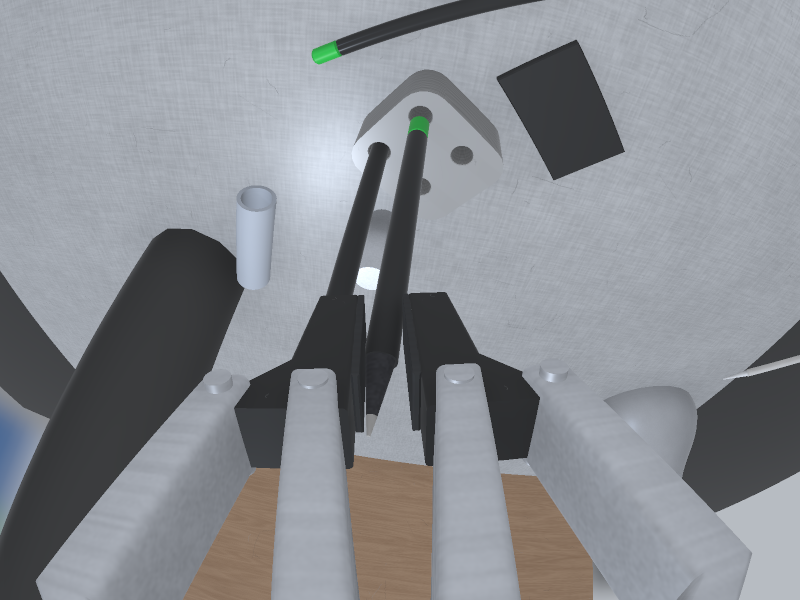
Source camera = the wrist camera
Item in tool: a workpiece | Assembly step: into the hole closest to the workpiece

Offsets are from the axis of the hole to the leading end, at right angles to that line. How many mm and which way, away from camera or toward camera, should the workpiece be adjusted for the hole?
1.8 mm toward the camera.
